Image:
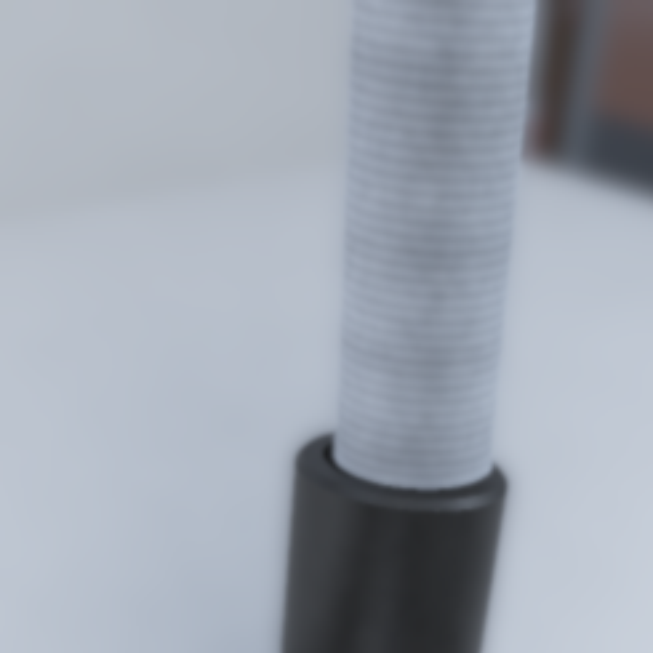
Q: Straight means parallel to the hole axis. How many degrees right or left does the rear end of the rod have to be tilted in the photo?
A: 3.0° right.
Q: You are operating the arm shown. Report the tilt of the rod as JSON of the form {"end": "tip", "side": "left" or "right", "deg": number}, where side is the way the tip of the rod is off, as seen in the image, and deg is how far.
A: {"end": "tip", "side": "right", "deg": 3.0}
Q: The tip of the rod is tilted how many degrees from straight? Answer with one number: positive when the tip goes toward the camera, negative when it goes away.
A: -1.7°
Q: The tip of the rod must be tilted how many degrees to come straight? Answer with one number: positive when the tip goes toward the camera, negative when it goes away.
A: +1.7°
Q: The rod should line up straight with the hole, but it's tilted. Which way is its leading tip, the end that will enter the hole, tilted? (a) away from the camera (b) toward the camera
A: a
